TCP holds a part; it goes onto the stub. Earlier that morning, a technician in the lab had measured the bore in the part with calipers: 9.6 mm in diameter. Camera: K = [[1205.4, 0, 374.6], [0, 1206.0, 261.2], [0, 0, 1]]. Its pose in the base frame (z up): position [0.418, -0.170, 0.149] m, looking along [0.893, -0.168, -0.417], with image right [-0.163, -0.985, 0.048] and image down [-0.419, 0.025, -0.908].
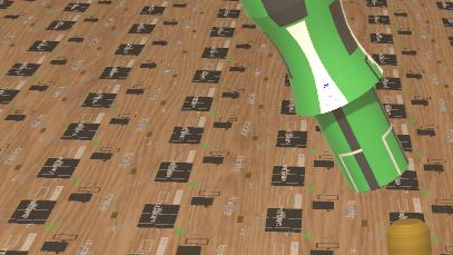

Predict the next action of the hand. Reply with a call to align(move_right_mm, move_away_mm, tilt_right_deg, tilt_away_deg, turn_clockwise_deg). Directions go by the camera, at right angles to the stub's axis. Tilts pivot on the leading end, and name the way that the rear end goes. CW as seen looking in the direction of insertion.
align(4.7, -0.7, 19, 13, 0)
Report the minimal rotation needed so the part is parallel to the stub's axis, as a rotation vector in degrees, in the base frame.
[20, 9, -5]
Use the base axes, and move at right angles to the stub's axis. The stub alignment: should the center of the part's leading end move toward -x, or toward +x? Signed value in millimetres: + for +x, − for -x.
-1
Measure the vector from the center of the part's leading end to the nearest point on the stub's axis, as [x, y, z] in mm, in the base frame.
[-1.3, -4.5, 0.8]
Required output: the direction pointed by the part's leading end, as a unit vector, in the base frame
[-0.02, -0.45, -0.89]
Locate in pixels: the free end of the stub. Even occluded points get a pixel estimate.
x=407, y=221
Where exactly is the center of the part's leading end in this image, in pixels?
x=379, y=175
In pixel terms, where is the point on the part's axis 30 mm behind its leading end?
x=316, y=44
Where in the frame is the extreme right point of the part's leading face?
x=409, y=162
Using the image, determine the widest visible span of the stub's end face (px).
27 px
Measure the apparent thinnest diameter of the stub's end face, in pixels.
6 px
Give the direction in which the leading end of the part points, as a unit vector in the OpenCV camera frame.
[0.41, 0.80, 0.43]
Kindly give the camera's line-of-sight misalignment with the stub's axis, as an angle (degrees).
77°
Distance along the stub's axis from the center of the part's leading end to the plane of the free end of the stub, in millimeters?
10 mm
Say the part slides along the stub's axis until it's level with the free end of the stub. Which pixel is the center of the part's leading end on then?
x=384, y=223
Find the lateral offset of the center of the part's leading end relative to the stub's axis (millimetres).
5 mm
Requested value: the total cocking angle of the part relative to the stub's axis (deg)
23°
